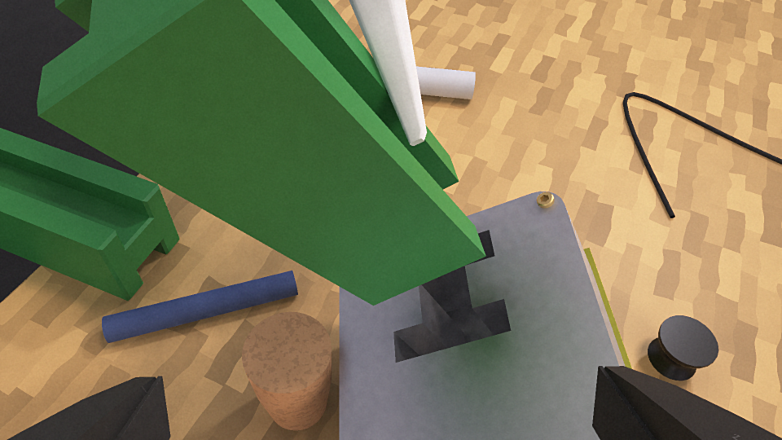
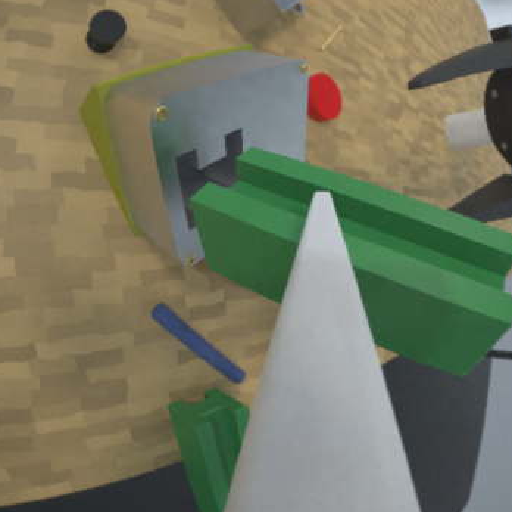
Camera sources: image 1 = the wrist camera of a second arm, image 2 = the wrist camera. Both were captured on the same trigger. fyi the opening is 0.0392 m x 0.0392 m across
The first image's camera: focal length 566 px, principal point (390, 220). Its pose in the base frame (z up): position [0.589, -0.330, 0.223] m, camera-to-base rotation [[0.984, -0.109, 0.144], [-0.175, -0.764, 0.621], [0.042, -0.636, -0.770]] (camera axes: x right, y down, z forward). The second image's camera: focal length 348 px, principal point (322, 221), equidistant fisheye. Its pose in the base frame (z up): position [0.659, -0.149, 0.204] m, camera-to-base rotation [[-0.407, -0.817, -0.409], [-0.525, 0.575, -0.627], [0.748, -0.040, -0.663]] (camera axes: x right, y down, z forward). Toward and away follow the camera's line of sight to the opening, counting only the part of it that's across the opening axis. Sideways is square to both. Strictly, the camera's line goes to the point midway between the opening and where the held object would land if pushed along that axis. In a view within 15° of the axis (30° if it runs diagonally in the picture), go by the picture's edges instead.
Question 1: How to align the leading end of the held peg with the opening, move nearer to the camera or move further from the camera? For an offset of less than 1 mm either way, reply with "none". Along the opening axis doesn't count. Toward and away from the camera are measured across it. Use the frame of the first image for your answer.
Nearer
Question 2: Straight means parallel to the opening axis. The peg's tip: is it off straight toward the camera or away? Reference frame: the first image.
Away, by 8°.
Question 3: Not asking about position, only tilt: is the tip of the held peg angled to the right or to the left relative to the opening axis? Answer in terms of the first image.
Right
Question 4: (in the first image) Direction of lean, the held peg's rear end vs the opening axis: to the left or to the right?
Left
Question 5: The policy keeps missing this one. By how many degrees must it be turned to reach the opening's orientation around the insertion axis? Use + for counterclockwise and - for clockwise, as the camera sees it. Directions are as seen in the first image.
-5°
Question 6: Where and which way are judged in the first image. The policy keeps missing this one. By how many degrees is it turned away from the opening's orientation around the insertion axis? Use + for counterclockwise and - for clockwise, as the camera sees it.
5°
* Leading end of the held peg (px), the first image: (414, 230)
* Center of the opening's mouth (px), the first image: (443, 294)
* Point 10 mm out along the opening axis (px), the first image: (432, 280)
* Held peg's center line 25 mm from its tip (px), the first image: (376, 197)
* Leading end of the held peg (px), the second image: (226, 207)
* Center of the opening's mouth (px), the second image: (214, 178)
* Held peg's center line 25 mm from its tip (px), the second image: (277, 227)
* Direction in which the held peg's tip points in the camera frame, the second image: [-0.90, -0.33, 0.28]
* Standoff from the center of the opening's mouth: 21.9 mm
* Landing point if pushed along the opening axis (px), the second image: (194, 189)
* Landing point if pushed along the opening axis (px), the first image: (440, 263)
